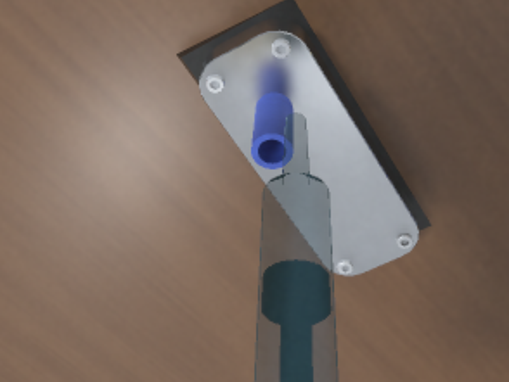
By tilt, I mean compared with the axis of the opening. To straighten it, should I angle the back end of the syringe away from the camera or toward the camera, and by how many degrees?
Toward the camera, 16 degrees
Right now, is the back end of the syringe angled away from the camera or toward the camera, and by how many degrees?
Away from the camera, 16 degrees
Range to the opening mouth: 15.0 cm
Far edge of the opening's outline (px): [271, 163]
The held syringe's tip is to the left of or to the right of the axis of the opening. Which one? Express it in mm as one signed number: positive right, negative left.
5.1
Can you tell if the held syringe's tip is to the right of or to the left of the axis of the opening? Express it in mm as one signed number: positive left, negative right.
-5.1
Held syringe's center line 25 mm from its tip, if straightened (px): [296, 187]
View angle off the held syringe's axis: 46°
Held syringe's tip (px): [295, 119]
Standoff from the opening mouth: 2.4 mm
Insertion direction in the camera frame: [0.00, -0.45, 0.89]
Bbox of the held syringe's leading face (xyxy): [285, 112, 306, 126]
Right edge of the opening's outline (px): [286, 151]
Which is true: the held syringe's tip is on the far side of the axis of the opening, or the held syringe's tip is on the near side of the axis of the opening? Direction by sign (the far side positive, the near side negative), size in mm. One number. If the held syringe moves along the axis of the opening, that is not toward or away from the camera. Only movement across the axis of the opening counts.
-9.8
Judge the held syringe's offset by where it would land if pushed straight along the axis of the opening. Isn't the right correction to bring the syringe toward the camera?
No
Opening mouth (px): [272, 151]
